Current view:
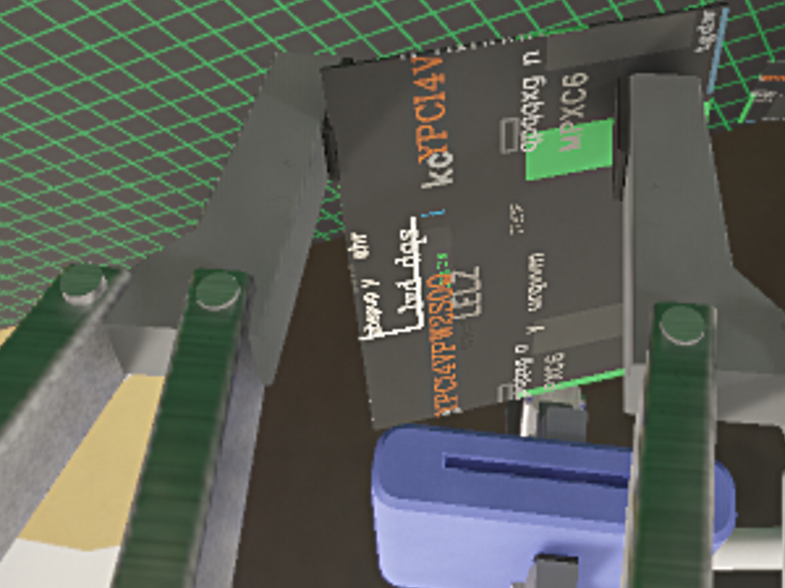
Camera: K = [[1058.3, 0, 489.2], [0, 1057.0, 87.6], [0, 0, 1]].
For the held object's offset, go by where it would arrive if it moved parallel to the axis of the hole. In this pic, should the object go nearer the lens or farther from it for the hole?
Farther

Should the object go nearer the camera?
No

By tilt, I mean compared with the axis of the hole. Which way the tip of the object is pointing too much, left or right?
It points too much to the right.

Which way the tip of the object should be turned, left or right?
It should be turned to the left.

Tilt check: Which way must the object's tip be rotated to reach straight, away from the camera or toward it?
The tip must be rotated 8.2° away from the camera.

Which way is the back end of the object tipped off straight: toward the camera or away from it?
The back end is tipped away from the camera.

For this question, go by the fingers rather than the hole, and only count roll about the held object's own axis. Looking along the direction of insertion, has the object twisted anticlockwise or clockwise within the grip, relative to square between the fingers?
anticlockwise

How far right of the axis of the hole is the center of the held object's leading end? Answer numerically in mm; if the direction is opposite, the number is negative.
-13

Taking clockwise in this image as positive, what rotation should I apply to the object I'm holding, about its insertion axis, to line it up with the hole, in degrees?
+19.1°

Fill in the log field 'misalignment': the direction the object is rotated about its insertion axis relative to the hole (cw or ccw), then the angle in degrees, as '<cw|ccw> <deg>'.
ccw 19.1

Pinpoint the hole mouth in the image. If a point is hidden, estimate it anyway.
(562, 473)

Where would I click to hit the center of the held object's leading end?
(519, 396)

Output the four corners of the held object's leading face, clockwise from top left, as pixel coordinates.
(380, 425), (650, 364), (652, 368), (381, 429)

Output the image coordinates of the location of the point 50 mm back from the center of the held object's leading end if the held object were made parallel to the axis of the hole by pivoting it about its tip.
(545, 264)

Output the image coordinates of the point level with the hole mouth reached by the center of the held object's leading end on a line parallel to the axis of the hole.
(498, 503)
